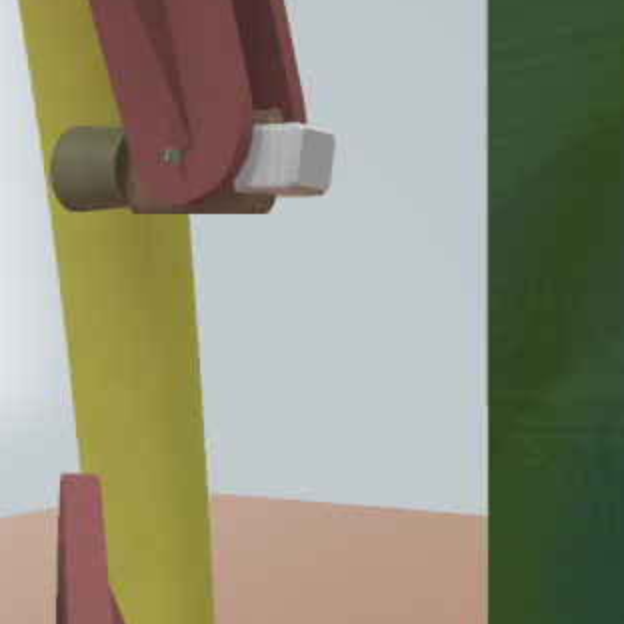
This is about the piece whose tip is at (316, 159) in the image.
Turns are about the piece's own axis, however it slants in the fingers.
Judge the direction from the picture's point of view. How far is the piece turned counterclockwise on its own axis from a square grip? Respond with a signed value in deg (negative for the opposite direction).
-5
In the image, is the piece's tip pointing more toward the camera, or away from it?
Toward
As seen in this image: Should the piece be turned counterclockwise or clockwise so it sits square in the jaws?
Counterclockwise
